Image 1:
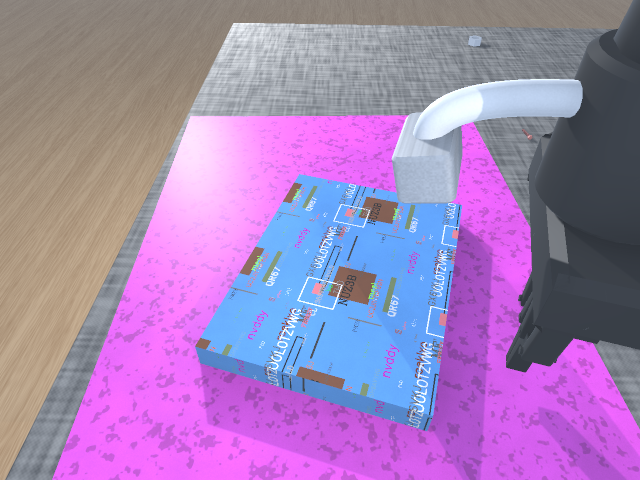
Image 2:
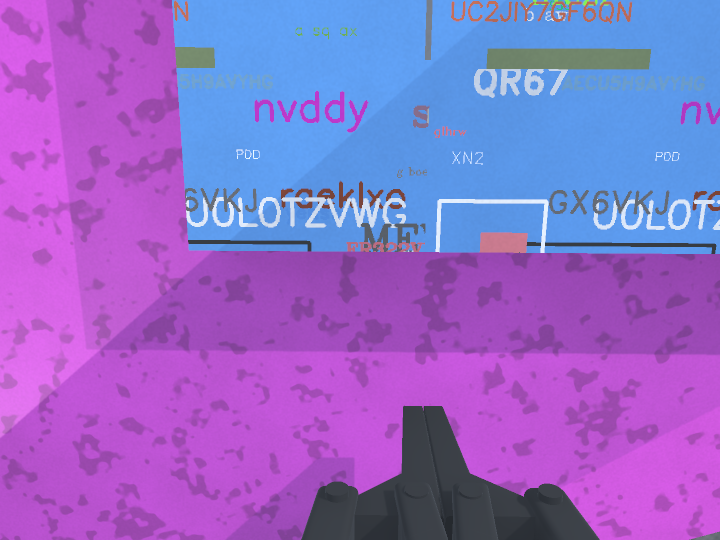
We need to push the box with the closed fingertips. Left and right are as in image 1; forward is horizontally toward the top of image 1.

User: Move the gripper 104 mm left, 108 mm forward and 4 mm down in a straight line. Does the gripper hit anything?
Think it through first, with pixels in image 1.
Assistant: Path of the gripper's tip: (515, 363) to (349, 251)
Height above the table: 14 mm to 10 mm
After 48 mm, a finger hits the box at (445, 318).
Answer: Yes
